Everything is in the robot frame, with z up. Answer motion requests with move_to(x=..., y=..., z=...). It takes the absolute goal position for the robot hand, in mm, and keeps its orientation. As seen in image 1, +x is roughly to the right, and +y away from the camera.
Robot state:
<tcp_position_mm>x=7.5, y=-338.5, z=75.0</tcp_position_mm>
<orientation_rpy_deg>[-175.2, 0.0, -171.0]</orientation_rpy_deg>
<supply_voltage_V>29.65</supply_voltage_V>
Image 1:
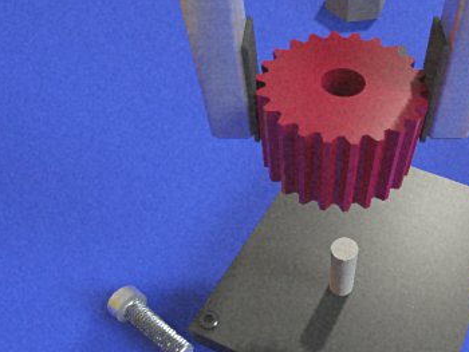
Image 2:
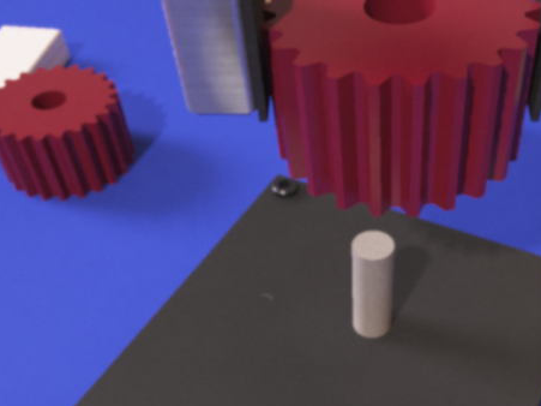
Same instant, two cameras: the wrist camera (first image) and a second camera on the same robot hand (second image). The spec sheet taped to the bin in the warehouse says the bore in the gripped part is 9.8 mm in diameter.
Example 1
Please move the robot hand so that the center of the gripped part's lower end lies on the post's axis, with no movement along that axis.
move_to(x=12.3, y=-346.3, z=75.0)
